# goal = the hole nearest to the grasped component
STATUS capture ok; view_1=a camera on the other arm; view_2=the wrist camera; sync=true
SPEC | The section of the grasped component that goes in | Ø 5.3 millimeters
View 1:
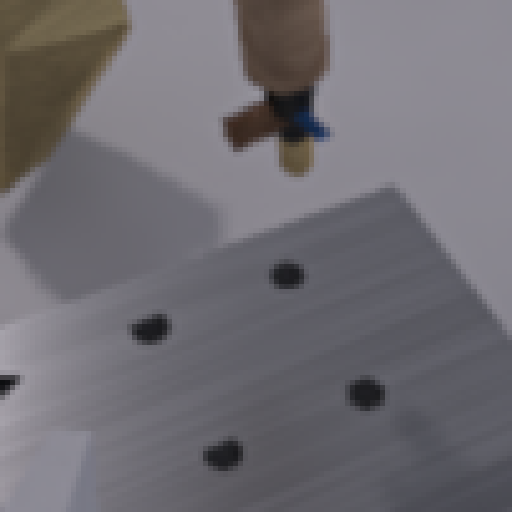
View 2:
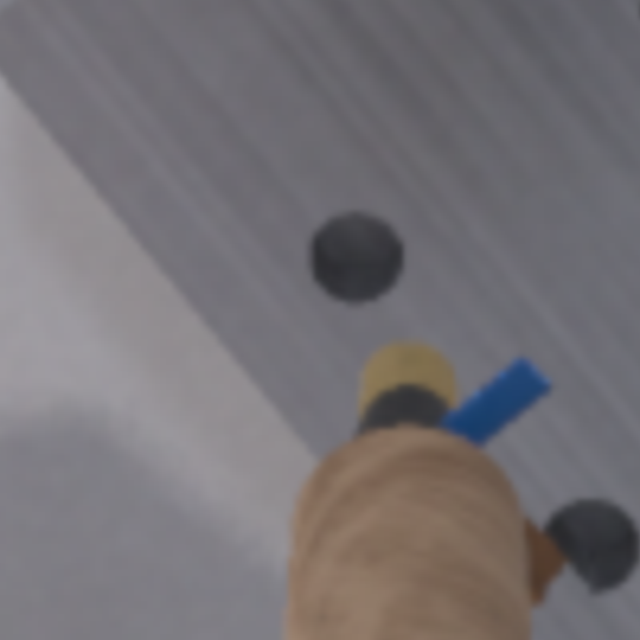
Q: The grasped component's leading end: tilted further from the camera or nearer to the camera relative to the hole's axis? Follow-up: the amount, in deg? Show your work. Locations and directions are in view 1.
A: If it were straight, the grasped component would be seen about 44° from end-on
It's seen about 45° from end-on
Its rear end leans 45 - 44 = 1° further from the camera, so its leading end points nearer to the camera
Final answer: Nearer, 1°

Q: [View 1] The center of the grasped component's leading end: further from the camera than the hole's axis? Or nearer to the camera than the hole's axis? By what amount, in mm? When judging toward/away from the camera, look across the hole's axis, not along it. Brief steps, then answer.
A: View 1: leading end at [297, 168], hole at [287, 275]
View 2: leading end at [408, 373], hole at [356, 257]
Let g be the gap along the axis, d the offset away from view 1's camera, and s the offset to the right in view 1
s ≈ 1.1 mm
In view 1 it looks 15.7 mm out along the axis: 0.65 g + 0.76 d = 15.7
In view 2 it looks 3.5 mm across the axis (right is positive): -0.97 d - 0.25 s = 3.5
Solving: g = 28.7 mm, d = -3.9 mm
Final answer: Nearer, 3.9 mm

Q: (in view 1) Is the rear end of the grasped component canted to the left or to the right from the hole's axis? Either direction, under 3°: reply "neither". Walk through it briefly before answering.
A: Leading end at [297, 168]
20 mm back along its center line: [286, 66]
If it were straight, that would be at [301, 67]
The difference has a component of 14.6 px to the left
At about 7.28 px/mm, that's 14.6 / 7.28 = 2.0 mm
Its rear end leans asin(2.0 / 20) = 6° that way, so its leading end points to the right
Final answer: Left
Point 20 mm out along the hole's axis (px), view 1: [290, 191]
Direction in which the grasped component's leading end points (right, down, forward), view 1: [0.06, 0.67, 0.74]
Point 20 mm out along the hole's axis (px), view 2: [347, 353]
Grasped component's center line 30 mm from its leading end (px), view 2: [408, 616]
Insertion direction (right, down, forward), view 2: [0.01, -0.25, 0.97]
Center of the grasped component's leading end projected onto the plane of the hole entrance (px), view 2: [414, 232]
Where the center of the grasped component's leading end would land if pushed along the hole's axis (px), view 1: [293, 294]

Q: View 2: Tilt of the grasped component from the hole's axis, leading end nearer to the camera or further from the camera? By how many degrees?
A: Nearer, 6°

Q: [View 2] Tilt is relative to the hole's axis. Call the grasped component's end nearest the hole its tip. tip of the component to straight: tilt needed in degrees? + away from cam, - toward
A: +6°
